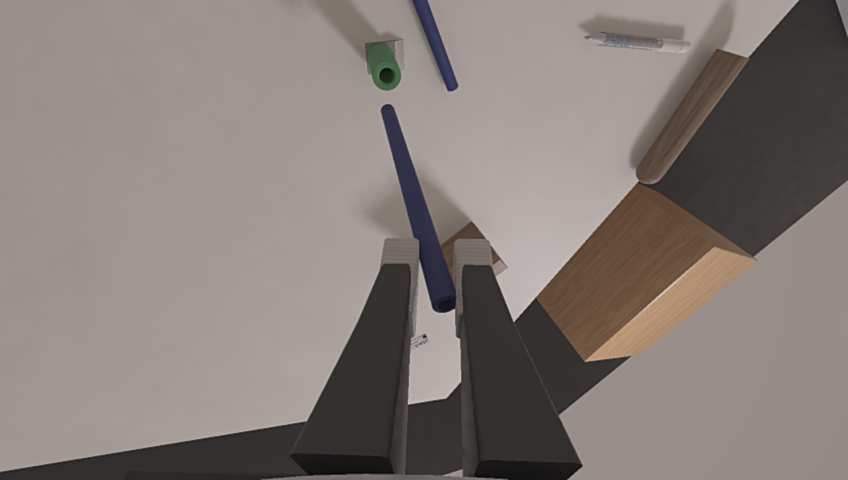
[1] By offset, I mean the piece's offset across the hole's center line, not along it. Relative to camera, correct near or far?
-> Near
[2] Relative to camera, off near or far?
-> Far
